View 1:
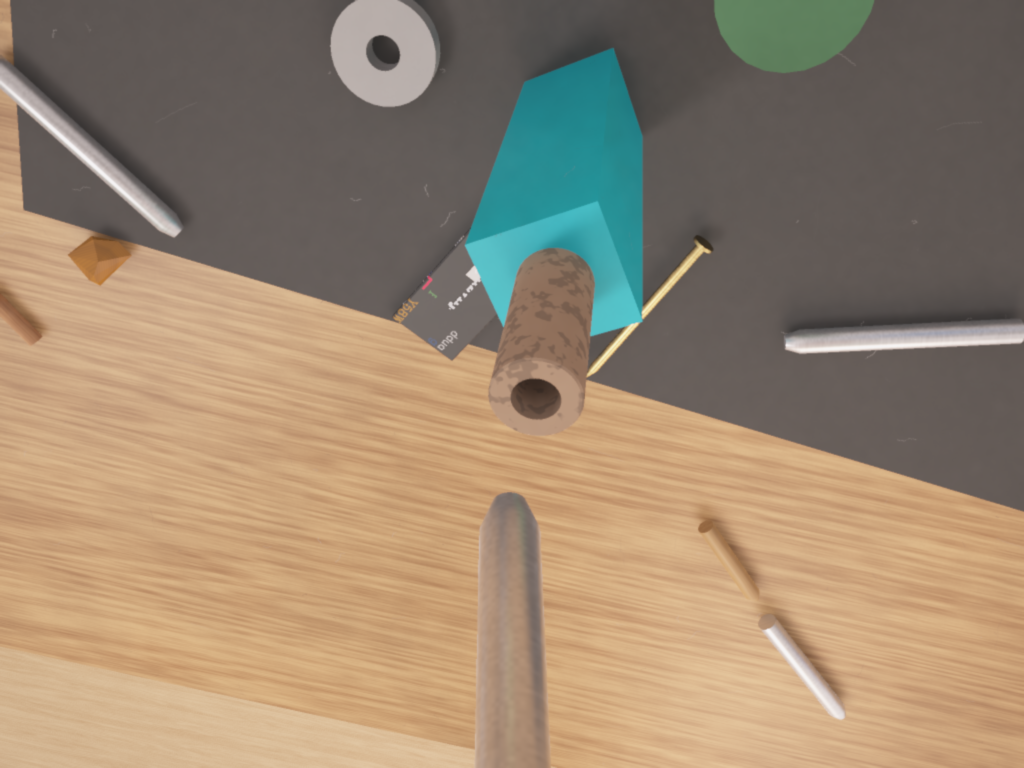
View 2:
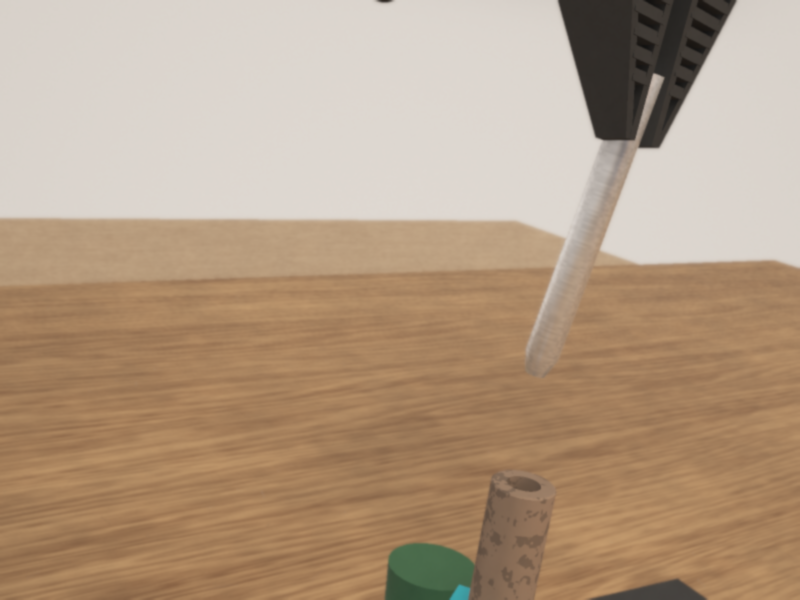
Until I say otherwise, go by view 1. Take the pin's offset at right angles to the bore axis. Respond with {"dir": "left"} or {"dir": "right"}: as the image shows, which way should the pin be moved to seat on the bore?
{"dir": "right"}

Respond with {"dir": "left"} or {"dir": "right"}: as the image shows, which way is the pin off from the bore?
{"dir": "left"}

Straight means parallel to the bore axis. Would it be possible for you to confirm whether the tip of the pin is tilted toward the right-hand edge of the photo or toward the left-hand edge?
It is tilted toward the left-hand edge.

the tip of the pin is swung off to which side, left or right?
left

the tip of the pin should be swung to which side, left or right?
right

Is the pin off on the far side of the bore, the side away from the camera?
No

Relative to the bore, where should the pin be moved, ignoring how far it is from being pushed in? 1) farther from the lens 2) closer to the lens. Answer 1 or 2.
1

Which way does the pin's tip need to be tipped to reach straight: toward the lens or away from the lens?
Away from the lens, by 4.8°.

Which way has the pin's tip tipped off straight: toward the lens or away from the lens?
Toward the lens, by 4.8°.
